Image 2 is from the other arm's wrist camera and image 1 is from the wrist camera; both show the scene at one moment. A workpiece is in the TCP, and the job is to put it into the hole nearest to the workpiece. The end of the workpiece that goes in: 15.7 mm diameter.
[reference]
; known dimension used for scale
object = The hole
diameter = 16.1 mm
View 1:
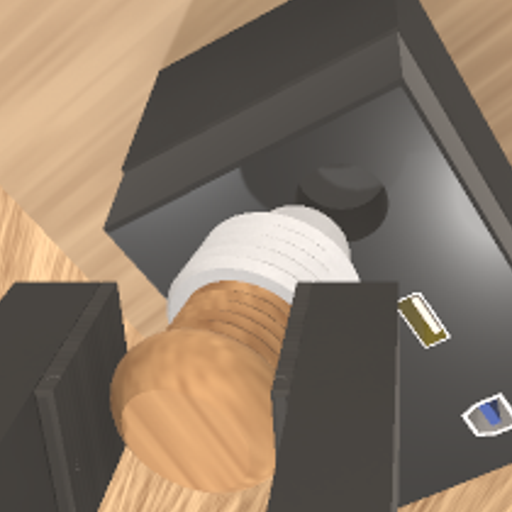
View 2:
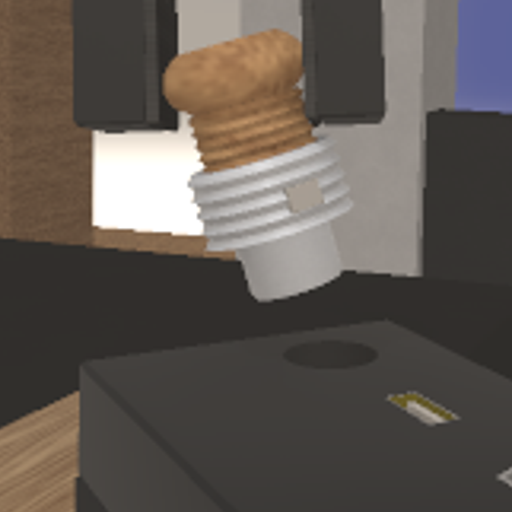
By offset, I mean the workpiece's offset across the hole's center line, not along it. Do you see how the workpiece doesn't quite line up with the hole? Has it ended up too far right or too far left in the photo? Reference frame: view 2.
It's ended up too far left.
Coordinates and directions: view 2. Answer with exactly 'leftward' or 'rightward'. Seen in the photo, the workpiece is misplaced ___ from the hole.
leftward
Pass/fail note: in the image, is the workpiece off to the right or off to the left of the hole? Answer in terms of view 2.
Off to the left
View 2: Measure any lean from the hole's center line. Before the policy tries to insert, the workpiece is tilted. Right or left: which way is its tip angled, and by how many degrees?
Right, 17 degrees
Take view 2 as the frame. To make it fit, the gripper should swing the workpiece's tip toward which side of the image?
Left
